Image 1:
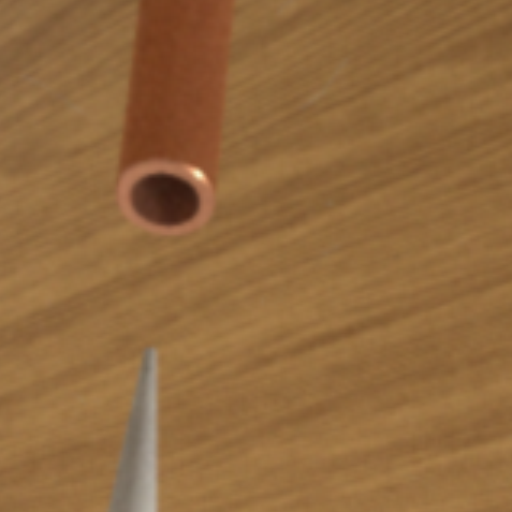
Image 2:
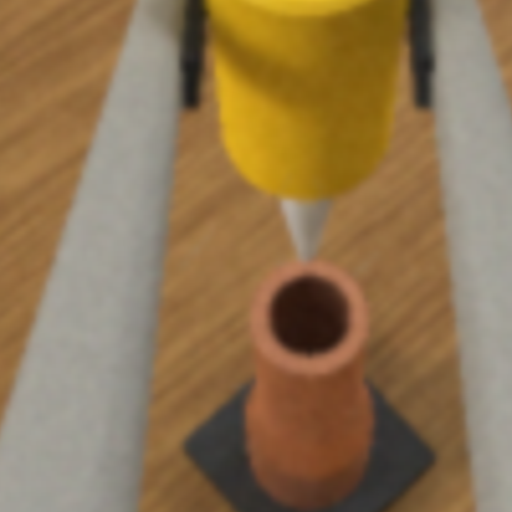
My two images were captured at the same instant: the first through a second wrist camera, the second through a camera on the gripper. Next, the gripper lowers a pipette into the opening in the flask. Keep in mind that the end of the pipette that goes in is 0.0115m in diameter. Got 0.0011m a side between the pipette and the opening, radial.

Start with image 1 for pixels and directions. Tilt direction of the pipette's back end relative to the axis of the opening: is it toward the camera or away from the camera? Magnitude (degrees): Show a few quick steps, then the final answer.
Tip at (150, 351)
20 mm back along its center line: (139, 448)
If it were straight, that would be at (139, 448)
The difference has a component of 0.0 px away from the camera
At about 3.01 px/mm, that's 0.0 / 3.01 = 0.0 mm
Its back end leans asin(0.0 / 20) = 0° that way
Final answer: 0°
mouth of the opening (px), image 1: (165, 200)
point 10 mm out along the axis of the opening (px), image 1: (160, 243)
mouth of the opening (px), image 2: (309, 315)
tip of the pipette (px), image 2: (306, 255)
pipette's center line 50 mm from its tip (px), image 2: (307, 124)
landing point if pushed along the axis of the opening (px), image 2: (306, 321)
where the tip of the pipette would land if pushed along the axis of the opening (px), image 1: (167, 196)
